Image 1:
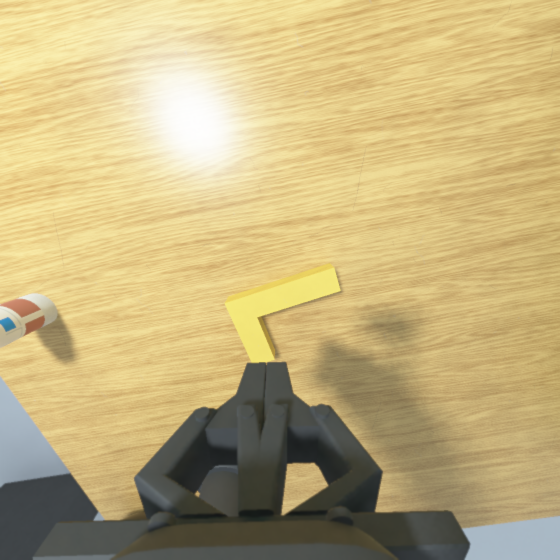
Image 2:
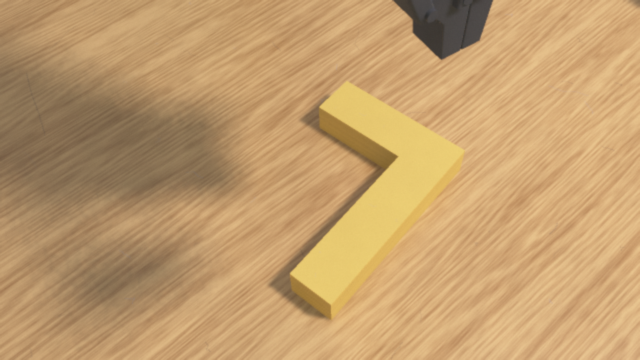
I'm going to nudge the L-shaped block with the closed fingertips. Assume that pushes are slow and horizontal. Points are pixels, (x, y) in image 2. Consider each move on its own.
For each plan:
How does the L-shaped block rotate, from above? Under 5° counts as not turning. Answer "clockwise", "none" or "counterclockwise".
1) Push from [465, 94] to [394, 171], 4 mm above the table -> none
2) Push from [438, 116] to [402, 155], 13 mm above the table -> none
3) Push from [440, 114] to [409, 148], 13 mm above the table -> none
